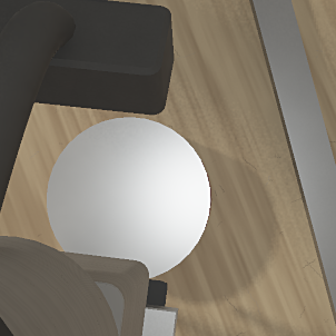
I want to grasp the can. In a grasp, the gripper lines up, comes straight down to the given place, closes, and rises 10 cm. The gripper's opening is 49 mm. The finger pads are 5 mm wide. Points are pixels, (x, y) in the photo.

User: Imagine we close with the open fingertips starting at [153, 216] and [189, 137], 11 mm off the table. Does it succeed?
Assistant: No
